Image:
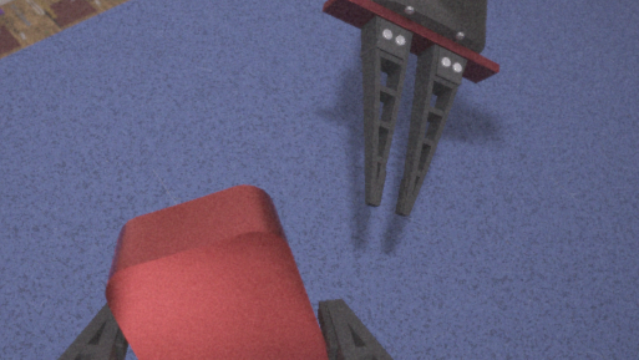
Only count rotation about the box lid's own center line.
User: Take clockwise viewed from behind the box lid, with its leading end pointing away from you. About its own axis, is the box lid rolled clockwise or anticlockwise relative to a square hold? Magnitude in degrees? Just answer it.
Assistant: 19 degrees anticlockwise
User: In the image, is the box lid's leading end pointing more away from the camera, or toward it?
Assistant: Away
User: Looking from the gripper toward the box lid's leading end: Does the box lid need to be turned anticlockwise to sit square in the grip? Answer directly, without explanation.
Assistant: No
